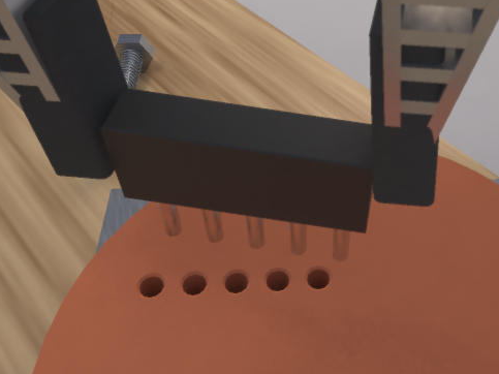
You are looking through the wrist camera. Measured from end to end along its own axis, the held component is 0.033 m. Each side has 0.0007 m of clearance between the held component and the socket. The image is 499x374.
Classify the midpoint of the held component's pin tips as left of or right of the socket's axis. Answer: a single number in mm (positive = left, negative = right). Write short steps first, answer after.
Leading end at (257, 241), socket at (236, 281)
Gap along the axis ≈ 9.0 mm
Pushed straight in, it lands at (259, 266)
Its miss has a component of 25.3 px right
Scale that way ≈ 5.21 px/mm
Offset = 25.3 / 5.21 = 4.9 mm
=> -4.9
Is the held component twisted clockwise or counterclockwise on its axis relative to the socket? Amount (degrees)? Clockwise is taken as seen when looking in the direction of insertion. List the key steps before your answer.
Across its leading end, its midline runs from (166, 228) to (348, 255)
Matched to the socket, that would run from (161, 245) to (349, 238)
So it's rolled about 12° clockwise
=> 12° clockwise
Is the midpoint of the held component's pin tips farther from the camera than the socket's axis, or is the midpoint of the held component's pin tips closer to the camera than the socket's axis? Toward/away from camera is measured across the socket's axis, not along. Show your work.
Leading end at (257, 241), socket at (236, 281)
Gap along the axis ≈ 9.0 mm
Pushed straight in, it lands at (259, 266)
Its miss has a component of 11.0 px farther from the camera
Scale that way ≈ 4.44 px/mm
Offset = 11.0 / 4.44 = 2.5 mm
=> Farther
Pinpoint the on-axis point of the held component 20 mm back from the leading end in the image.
(250, 177)
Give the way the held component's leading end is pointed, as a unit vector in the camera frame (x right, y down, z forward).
[-0.09, 0.67, 0.73]
